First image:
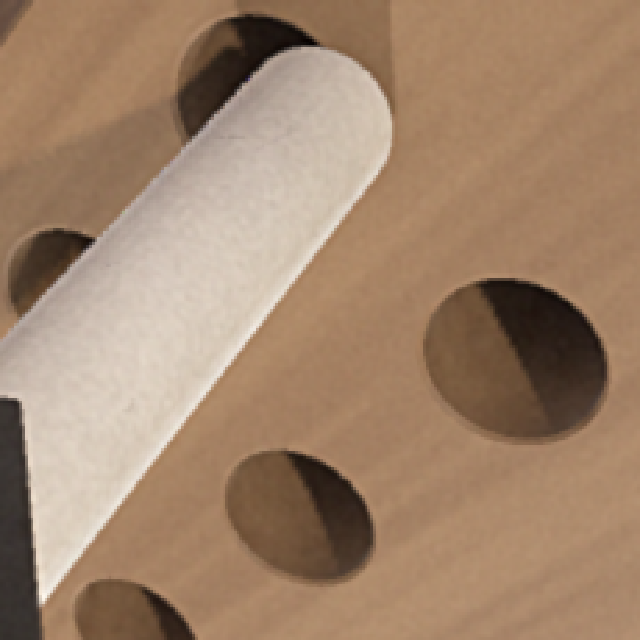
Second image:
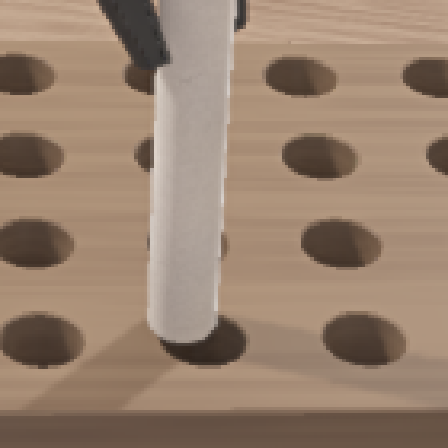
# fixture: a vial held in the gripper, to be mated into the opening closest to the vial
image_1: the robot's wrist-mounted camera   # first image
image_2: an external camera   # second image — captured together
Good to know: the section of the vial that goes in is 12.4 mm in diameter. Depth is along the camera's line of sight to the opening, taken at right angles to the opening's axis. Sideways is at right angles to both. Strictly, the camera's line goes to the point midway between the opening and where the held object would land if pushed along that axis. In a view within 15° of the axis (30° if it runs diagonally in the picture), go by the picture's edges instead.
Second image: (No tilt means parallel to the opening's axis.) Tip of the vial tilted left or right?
Right
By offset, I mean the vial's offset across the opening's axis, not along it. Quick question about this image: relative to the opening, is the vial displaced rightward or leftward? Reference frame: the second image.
It's displaced leftward.
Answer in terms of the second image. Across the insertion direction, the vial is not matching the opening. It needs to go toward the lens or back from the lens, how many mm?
Toward the lens, 3.3 mm.
